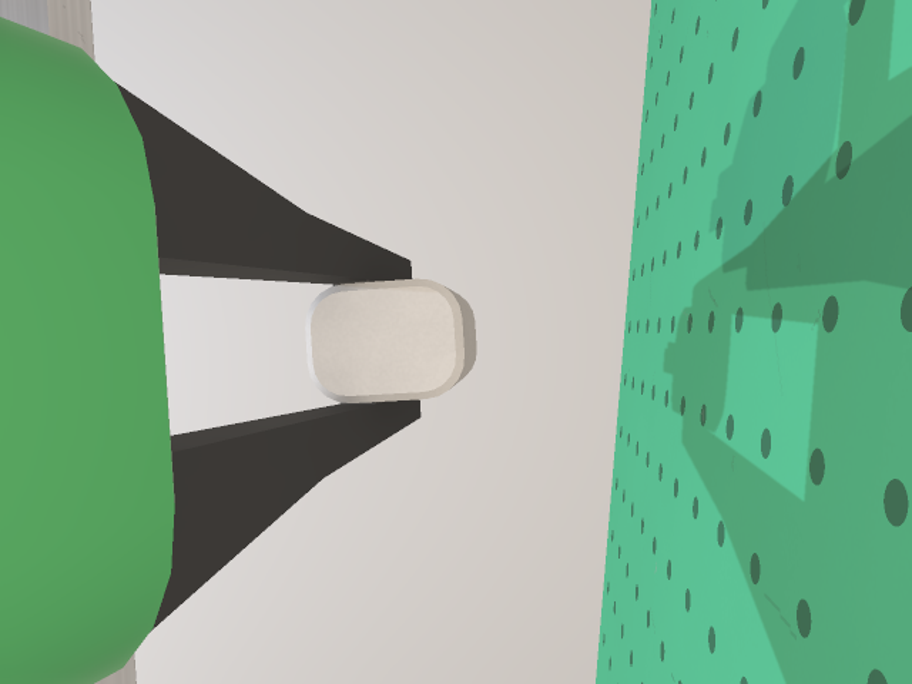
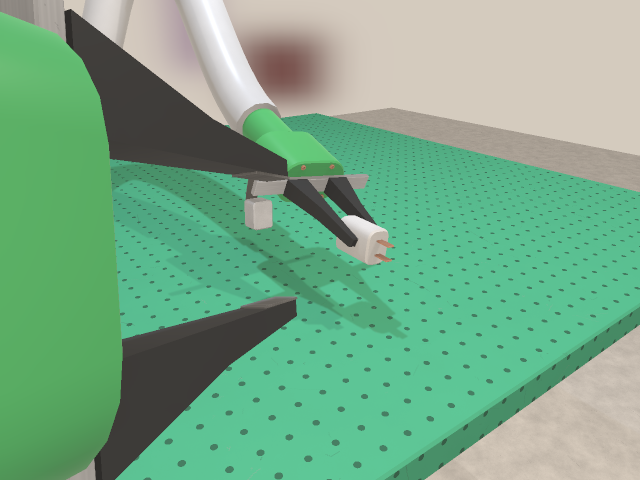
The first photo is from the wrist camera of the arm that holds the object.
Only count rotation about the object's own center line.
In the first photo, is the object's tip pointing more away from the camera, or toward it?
Away
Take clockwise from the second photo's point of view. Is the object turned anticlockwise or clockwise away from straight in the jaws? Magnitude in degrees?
0°
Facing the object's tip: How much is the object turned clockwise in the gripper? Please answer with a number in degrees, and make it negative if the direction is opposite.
0
